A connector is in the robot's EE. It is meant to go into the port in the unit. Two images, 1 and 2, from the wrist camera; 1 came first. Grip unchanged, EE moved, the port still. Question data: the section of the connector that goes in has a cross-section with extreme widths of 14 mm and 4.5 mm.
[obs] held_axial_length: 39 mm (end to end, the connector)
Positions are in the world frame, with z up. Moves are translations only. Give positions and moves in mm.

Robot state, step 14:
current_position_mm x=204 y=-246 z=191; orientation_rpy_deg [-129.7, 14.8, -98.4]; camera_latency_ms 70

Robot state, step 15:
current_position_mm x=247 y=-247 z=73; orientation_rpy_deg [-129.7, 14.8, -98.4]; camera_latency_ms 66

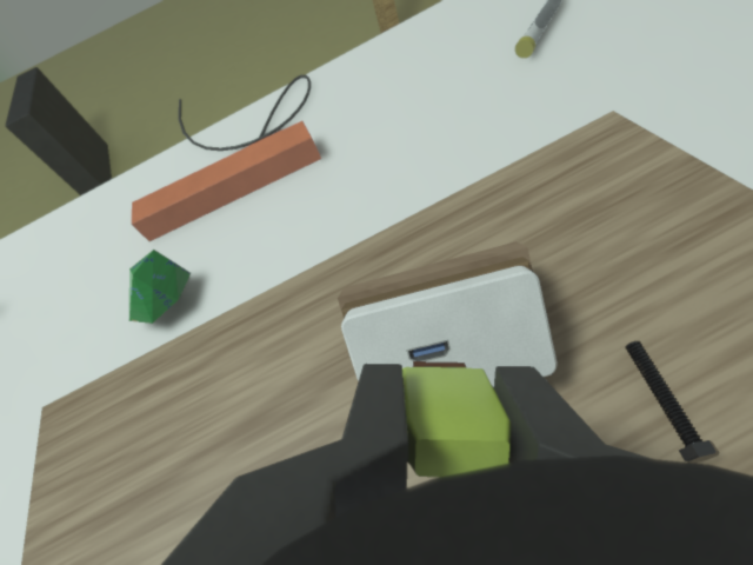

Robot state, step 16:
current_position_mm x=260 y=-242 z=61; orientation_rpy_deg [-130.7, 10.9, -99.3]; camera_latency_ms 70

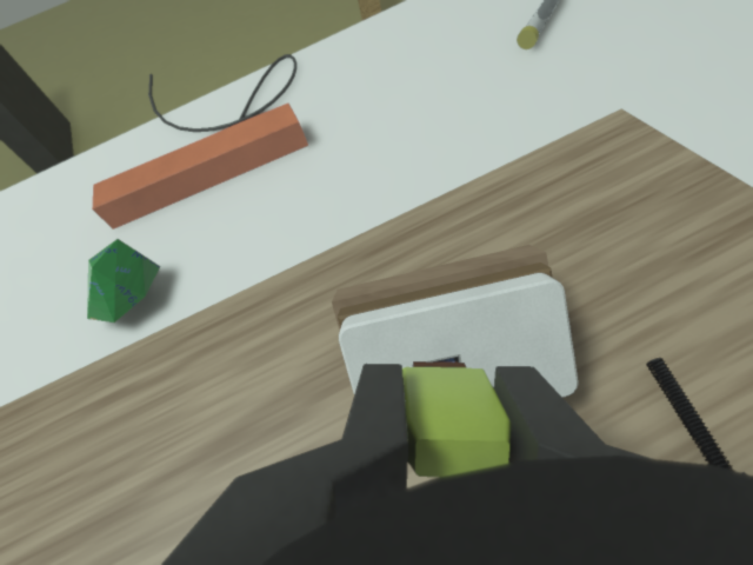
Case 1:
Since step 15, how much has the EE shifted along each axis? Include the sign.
x=13 y=5 z=-12
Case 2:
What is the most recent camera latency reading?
70 ms
